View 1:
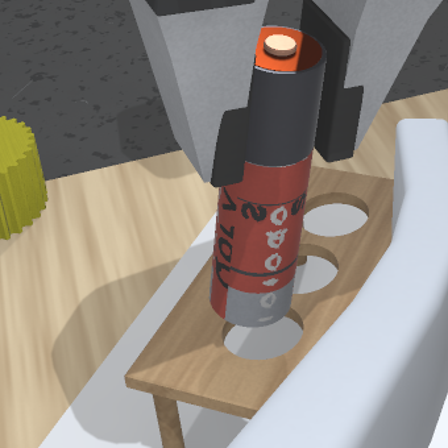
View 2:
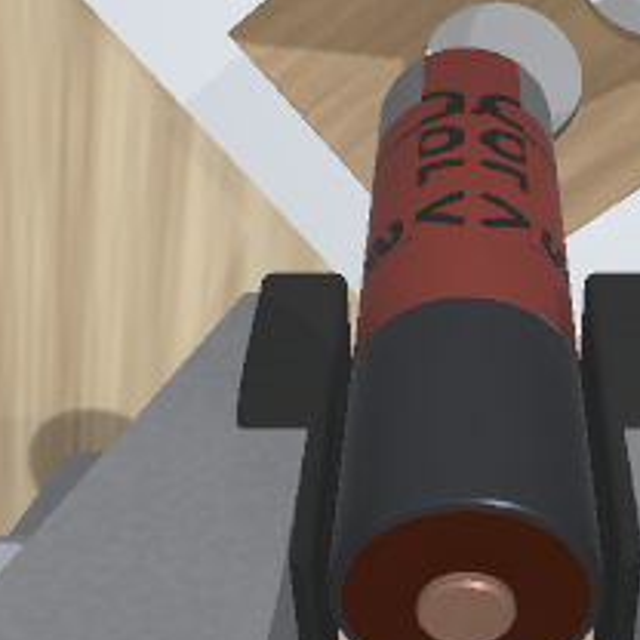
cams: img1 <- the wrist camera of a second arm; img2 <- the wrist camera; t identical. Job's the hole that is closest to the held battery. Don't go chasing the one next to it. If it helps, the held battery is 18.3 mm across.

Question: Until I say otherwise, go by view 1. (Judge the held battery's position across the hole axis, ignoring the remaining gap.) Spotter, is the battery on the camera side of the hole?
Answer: Yes

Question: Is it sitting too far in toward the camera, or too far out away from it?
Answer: Too far in toward the camera

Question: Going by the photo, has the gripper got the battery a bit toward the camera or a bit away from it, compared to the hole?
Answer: A bit toward the camera, 1.5 mm.

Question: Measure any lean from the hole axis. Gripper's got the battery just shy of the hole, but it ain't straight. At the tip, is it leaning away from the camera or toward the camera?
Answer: Away

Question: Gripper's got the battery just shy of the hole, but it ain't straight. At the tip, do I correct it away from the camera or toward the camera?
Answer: Toward

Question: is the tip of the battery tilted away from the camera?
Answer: yes

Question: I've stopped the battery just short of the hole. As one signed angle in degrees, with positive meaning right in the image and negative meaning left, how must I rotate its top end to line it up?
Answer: -11°

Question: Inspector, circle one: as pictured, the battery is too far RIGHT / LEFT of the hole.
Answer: Left

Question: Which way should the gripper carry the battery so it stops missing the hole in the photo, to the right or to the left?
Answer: It should carry it to the right.
